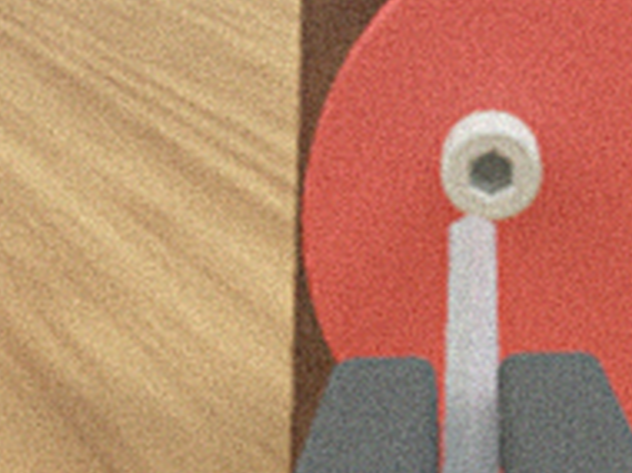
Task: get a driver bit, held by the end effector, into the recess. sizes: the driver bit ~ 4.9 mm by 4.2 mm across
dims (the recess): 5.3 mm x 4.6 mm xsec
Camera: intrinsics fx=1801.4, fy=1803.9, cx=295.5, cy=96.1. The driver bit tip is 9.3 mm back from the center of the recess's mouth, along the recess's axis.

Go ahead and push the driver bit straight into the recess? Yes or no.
No. Tilt the driver bit's tail end 7° nearer to the camera, pivoting on its leading end. Roll it 5° clockwise, as seen from its tail end. Shift the driver bit 2.3 mm to the right and 3.5 mm nearer to the camera. Then guide it straight in.

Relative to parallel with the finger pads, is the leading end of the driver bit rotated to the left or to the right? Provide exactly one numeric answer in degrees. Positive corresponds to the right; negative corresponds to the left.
2
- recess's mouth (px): (491, 174)
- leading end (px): (473, 234)
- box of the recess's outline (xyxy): [469, 151, 514, 197]
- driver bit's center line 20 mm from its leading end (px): (472, 326)
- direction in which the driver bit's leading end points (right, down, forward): [0.09, -0.34, 0.94]
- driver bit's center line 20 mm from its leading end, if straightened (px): (476, 301)
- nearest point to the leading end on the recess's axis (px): (494, 199)
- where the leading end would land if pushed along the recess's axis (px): (472, 208)
